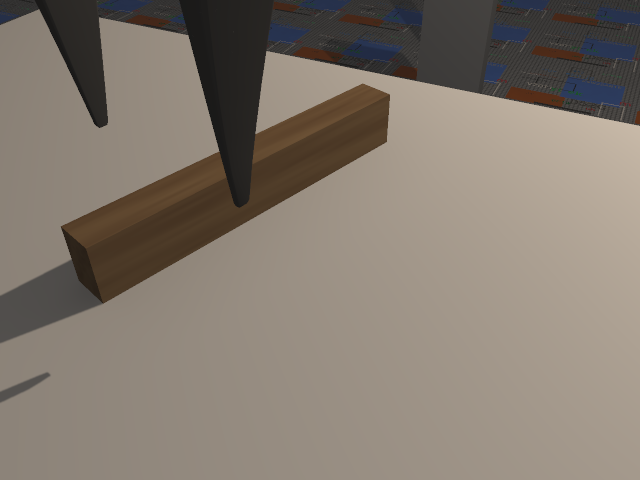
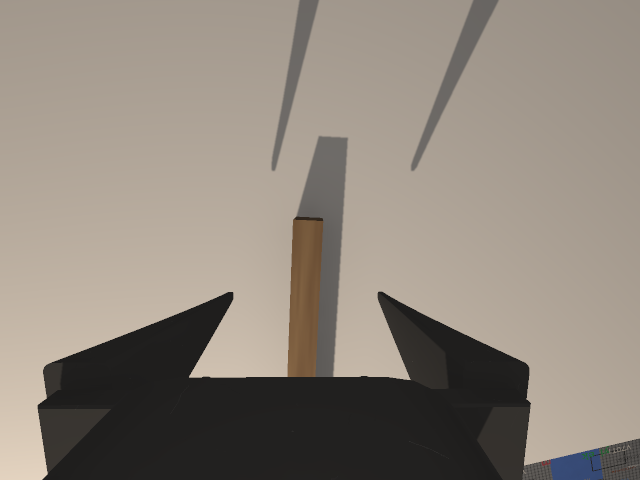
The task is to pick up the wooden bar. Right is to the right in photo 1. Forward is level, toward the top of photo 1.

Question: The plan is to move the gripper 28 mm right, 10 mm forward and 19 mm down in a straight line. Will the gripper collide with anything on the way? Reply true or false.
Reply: false
